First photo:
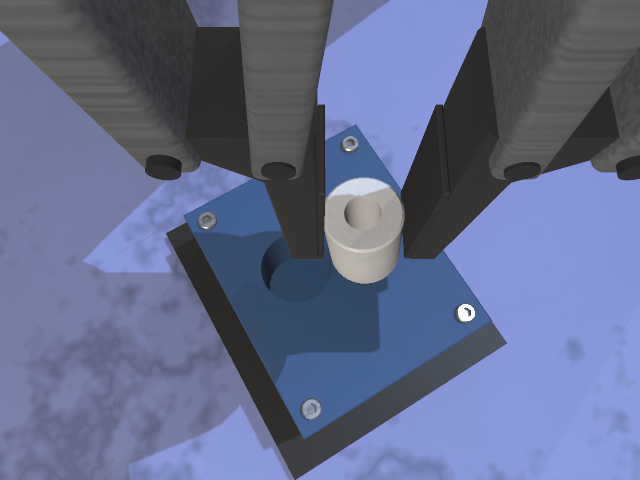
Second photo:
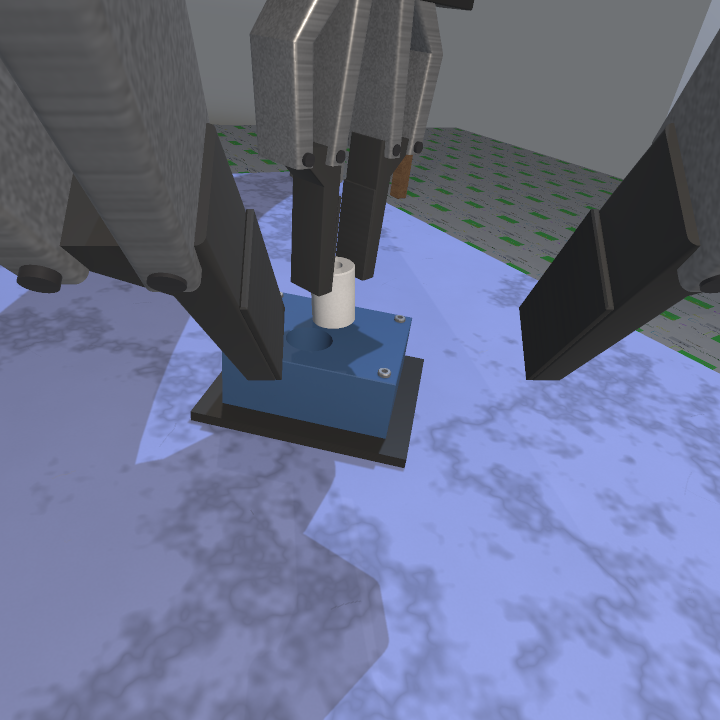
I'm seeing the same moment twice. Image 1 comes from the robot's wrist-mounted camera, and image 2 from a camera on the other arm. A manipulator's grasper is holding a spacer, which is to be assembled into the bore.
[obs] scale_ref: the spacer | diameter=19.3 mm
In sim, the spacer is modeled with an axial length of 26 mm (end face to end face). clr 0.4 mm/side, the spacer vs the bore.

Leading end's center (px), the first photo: (364, 250)
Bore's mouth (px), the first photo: (296, 267)
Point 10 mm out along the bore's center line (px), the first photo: (294, 257)
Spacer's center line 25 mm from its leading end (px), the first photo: (362, 214)
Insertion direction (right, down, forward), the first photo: [0.00, 0.30, 0.95]
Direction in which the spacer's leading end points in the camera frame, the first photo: [0.10, 0.36, 0.93]
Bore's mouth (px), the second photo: (309, 338)
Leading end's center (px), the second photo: (333, 317)
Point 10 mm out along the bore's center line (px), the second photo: (311, 318)
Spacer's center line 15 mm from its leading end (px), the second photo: (333, 287)
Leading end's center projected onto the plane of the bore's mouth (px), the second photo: (333, 322)
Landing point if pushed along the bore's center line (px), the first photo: (364, 252)

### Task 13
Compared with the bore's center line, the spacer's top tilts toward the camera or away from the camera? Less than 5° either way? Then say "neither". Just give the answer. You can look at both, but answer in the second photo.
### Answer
neither

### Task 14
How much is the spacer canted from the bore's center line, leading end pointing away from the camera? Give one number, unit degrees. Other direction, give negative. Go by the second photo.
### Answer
2

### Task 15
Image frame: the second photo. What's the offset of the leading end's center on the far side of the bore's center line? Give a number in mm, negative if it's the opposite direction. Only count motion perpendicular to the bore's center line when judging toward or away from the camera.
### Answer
17

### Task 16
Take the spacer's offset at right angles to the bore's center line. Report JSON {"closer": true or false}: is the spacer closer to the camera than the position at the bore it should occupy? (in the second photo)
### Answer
{"closer": false}

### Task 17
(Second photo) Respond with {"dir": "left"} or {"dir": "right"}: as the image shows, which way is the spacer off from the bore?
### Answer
{"dir": "right"}

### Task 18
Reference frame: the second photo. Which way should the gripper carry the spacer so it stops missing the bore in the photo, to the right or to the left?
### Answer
It should carry it to the left.
